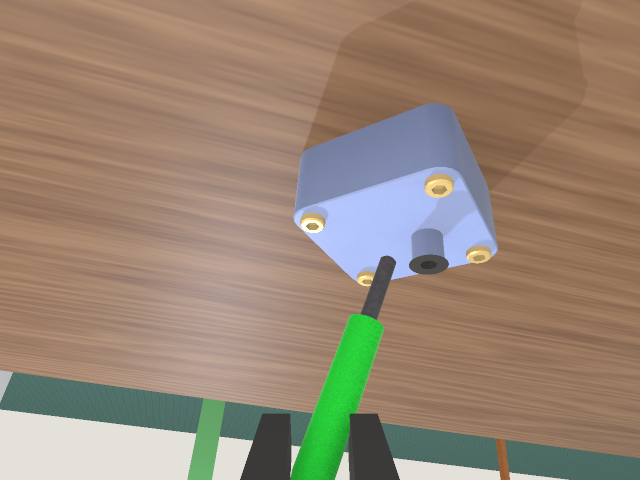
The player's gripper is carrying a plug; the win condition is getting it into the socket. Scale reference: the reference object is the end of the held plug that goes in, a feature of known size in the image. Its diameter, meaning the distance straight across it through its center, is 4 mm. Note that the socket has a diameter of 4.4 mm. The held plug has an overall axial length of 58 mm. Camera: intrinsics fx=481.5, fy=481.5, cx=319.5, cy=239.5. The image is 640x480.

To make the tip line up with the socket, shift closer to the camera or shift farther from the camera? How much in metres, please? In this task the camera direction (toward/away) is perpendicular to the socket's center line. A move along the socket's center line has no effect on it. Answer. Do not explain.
farther, 0.0122 m
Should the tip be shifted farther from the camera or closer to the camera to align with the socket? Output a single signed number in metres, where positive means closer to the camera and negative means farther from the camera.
-0.0122
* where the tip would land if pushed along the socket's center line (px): [388, 241]
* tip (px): [389, 259]
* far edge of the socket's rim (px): [428, 269]
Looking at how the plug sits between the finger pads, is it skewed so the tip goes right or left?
right
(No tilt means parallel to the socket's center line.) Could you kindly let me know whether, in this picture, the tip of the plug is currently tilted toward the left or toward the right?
The tip is tilted toward the right.
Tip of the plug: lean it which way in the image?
Left
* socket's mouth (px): [428, 264]
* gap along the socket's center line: 0.0052 m
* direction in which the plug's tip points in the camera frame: [0.36, -0.78, 0.51]
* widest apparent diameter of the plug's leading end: 12 px
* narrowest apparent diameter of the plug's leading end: 6 px
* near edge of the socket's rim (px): [428, 260]
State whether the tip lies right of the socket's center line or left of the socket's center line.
left
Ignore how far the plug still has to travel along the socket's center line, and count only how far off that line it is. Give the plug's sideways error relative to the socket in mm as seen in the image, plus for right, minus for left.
-9.8 mm
